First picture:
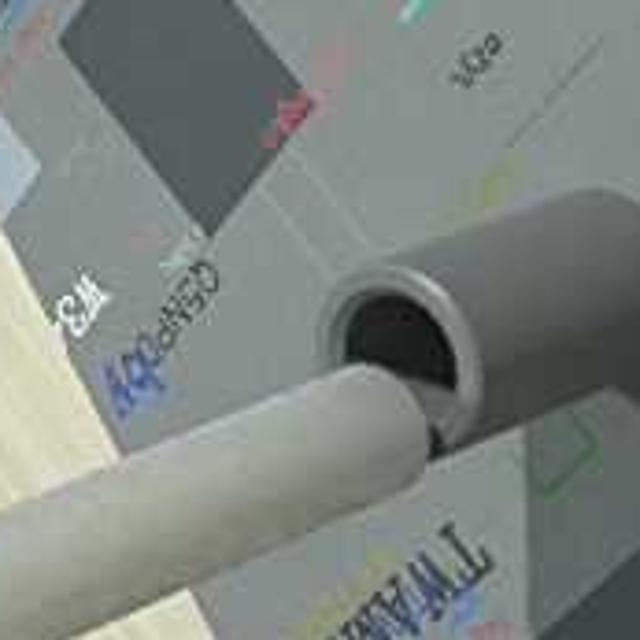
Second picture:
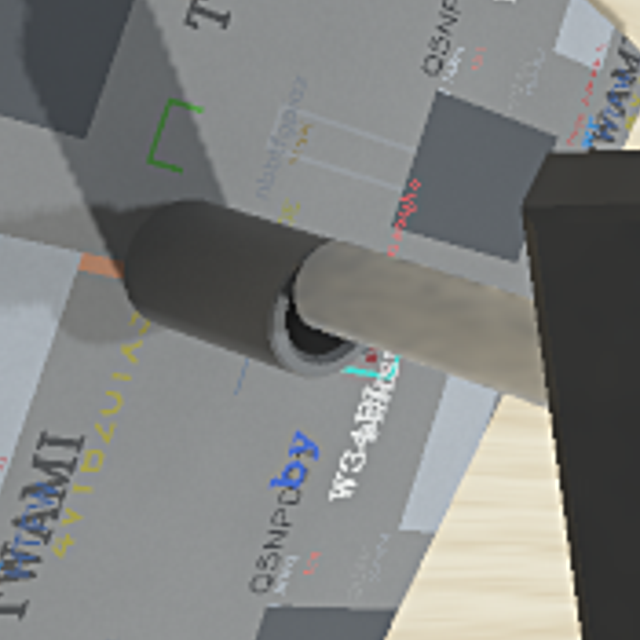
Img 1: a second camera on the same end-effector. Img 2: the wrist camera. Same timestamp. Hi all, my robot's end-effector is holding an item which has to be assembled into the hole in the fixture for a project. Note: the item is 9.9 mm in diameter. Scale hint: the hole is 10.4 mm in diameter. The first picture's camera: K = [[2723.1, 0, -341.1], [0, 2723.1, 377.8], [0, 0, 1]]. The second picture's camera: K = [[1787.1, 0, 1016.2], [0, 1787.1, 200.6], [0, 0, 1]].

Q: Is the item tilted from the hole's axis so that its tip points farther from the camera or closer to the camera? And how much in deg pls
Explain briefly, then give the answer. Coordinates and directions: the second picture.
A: If it were straight, the item would be seen about 42° from end-on
It's seen about 42° from end-on
Its tail end leans 42 - 42 = 0°
=> 0°
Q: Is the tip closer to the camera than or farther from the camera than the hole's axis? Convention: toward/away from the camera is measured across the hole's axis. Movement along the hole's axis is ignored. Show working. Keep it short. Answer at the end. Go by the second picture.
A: The second picture: tip at [333, 285], hole at [330, 311]
The first picture: tip at [373, 430], hole at [392, 365]
Let g be the gap along the axis, d the offset away from the second picture's camera, and s the offset downward in the second picture
s ≈ -2.8 mm
In the second picture it looks -0.7 mm out along the axis: 0.68 g + 0.74 d + 0.01 s = -0.7
In the first picture it looks 3.9 mm across the axis (down is positive): -0.96 d - 0.28 s = 3.9
Solving: g = 2.5 mm, d = -3.2 mm
=> Closer
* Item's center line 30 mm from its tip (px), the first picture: [85, 553]
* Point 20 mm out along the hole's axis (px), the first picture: [204, 439]
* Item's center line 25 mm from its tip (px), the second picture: [496, 338]
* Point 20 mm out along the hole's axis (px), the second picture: [458, 354]
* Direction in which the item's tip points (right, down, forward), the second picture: [-0.85, -0.20, 0.49]
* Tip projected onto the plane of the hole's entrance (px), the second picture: [318, 280]
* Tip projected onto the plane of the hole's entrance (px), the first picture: [395, 421]
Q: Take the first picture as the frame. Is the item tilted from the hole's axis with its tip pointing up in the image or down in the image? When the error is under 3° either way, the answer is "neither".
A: neither
